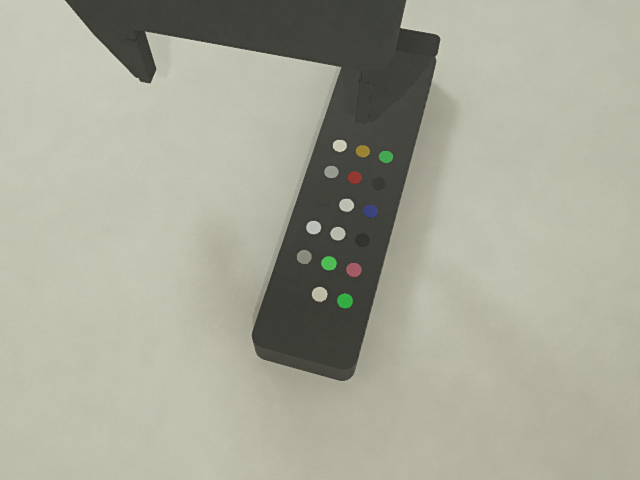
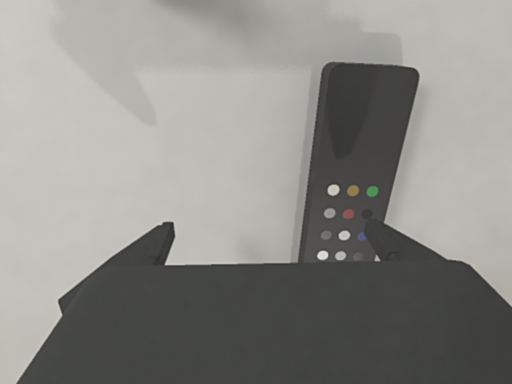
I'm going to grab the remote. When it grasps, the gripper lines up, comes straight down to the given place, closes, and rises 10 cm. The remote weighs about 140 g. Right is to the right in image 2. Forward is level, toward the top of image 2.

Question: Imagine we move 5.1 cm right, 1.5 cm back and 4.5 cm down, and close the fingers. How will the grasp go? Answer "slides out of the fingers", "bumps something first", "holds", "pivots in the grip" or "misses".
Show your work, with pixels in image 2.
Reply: Open fingertips: [268, 212] and [414, 210]
Their height above the table: 0.9 cm
Way in: clear.
The fingers overlap it by 1.0 cm from their tips.
Width at the pads: 4.8 cm
Once gripped, the pads press on it head-on.
Weight: about 140 g
Center of mass: [343, 212], 0.1 cm horizontally from the middle of where it's gripped
The pads can hold that.
Answer: holds

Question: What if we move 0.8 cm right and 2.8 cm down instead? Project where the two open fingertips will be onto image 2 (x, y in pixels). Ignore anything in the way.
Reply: [198, 204] and [363, 201]

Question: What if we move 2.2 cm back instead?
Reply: [179, 264] and [358, 261]
